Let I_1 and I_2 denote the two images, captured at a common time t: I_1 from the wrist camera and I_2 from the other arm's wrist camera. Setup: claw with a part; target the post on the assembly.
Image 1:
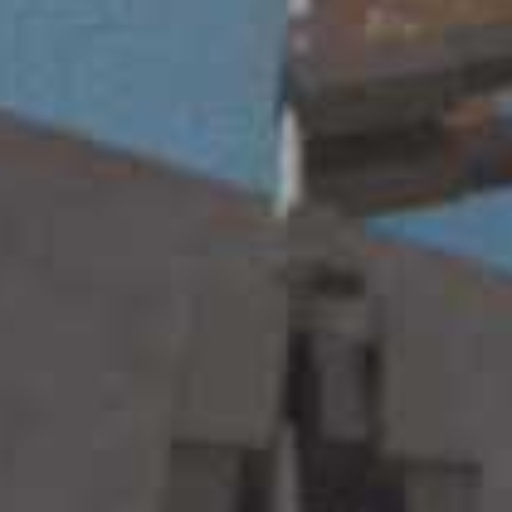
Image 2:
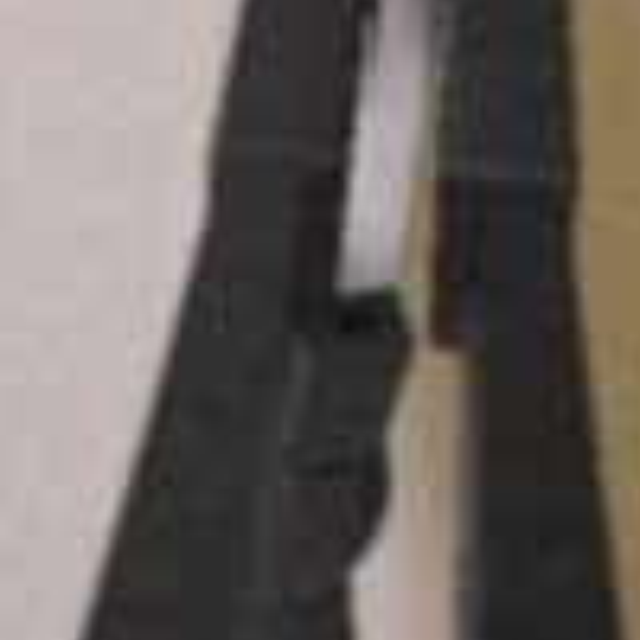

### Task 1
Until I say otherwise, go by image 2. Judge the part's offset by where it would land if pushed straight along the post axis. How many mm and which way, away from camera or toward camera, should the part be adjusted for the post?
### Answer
3 mm away from the camera.
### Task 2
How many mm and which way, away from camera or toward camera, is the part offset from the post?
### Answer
3 mm toward the camera.
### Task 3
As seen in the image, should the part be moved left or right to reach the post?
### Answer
Right
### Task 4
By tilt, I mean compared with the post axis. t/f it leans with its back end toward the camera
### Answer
true
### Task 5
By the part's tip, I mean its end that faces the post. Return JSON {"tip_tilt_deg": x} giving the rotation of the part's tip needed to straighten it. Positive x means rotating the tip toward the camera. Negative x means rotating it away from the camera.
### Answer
{"tip_tilt_deg": 5}
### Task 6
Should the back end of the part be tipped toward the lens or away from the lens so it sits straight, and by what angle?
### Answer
Away from the lens, 5°
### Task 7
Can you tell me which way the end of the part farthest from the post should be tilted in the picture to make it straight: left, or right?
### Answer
Right
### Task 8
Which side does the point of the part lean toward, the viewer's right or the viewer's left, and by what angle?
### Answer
The viewer's right, 6°
